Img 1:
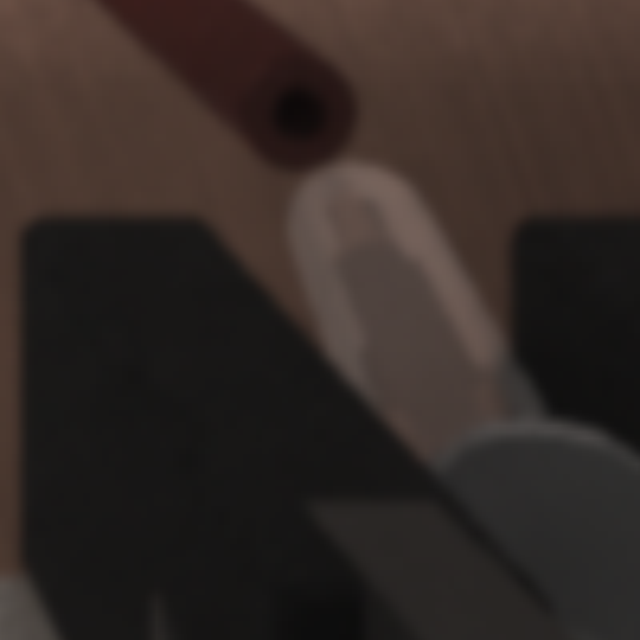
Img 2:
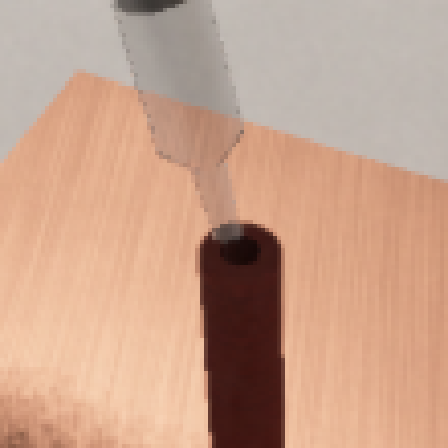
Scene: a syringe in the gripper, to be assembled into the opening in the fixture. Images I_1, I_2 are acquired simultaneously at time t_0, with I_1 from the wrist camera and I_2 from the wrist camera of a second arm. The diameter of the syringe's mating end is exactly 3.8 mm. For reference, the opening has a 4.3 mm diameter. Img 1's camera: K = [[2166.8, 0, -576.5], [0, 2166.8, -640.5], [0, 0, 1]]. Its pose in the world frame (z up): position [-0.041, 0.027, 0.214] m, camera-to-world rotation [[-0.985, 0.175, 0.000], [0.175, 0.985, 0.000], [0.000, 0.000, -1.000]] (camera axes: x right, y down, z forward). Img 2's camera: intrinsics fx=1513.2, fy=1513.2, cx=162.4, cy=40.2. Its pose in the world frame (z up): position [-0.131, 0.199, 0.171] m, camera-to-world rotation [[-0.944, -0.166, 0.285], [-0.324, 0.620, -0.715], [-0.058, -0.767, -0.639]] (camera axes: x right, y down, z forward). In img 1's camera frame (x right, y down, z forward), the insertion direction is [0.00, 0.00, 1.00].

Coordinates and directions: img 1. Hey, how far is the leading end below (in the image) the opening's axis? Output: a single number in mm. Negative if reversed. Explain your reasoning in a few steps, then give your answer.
Leading end at (339, 188), opening at (300, 114)
Gap along the axis ≈ 6.1 mm
Pushed straight in, it lands at (305, 157)
Its miss has a component of 43.6 px toward the bottom of the picture
Scale that way ≈ 13.22 px/mm
Offset = 43.6 / 13.22 = 3.3 mm
Answer: 3.3
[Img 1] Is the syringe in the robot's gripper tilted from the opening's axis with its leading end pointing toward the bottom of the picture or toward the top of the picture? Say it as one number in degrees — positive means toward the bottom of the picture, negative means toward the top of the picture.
6
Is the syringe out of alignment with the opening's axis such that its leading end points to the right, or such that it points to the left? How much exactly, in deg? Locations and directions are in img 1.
16° right
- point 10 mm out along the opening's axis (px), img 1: (357, 163)
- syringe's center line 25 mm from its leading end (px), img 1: (389, 294)
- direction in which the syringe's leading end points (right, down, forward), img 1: [0.28, 0.10, 0.95]
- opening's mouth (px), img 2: (239, 250)
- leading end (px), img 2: (227, 233)
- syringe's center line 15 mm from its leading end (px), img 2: (192, 109)
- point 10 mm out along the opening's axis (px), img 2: (237, 184)
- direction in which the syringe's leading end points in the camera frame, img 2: [0.25, 0.87, 0.43]
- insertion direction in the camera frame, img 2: [0.06, 0.77, 0.64]
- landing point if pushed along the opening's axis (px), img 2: (229, 273)
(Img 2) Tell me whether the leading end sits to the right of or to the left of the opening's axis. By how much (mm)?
1.2 mm left
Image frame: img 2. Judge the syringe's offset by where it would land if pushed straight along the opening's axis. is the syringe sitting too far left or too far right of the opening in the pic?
too far left
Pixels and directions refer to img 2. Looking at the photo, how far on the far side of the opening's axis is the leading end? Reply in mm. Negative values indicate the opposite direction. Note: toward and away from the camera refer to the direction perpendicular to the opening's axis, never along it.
-3.1
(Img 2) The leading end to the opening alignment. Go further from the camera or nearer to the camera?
further
